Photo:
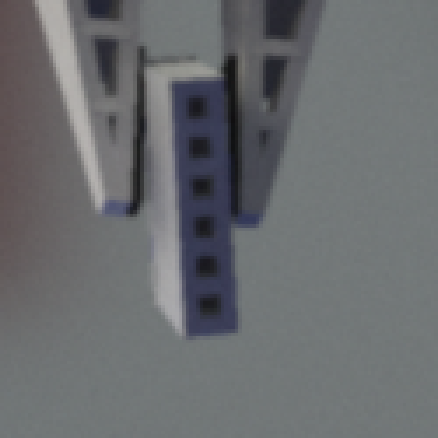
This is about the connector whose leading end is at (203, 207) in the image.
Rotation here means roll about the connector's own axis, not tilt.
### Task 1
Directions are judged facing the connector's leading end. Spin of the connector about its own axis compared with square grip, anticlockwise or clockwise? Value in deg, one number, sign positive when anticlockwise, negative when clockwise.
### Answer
10
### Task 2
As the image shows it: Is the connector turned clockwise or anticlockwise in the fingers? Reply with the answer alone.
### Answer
Anticlockwise
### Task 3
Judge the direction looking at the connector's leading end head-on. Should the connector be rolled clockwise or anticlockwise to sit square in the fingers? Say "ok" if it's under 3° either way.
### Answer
Clockwise
